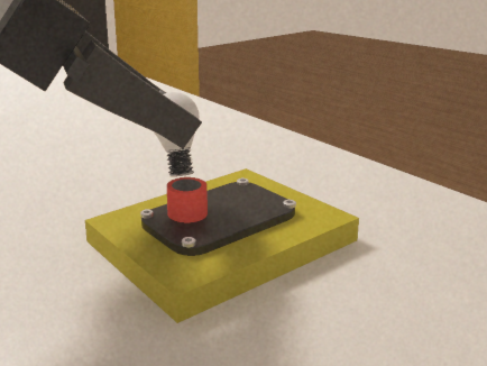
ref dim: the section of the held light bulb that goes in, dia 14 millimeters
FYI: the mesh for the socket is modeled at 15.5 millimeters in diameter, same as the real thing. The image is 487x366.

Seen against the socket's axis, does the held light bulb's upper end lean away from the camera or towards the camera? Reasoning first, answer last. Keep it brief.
If it were straight, the held light bulb would be seen about 67° from end-on
It's seen about 83° from end-on
Its upper end leans 83 - 67 = 16° away from the camera, so its lower end points towards the camera
Final answer: away
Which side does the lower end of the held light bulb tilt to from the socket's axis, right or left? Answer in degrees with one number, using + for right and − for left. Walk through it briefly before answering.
Lower end at (181, 174)
30 mm back along its center line: (174, 118)
If it were straight, that would be at (179, 120)
The difference has a component of 5.8 px left
At about 1.94 px/mm, that's 5.8 / 1.94 = 3.0 mm
Its upper end leans asin(3.0 / 30) = 6° that way, so its lower end points right
Final answer: 6
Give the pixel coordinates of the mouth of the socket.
(186, 185)
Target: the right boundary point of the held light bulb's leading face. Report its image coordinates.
(194, 173)
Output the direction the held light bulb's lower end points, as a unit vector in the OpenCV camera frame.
[0.13, 0.99, 0.04]
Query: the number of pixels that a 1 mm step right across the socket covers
1.9
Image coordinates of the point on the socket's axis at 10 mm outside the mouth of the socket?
(186, 167)
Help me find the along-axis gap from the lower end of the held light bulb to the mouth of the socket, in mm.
4.6 mm
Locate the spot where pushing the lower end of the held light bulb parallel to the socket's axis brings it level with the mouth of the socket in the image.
(181, 182)
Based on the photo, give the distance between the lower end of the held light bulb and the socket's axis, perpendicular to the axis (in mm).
4.0 mm
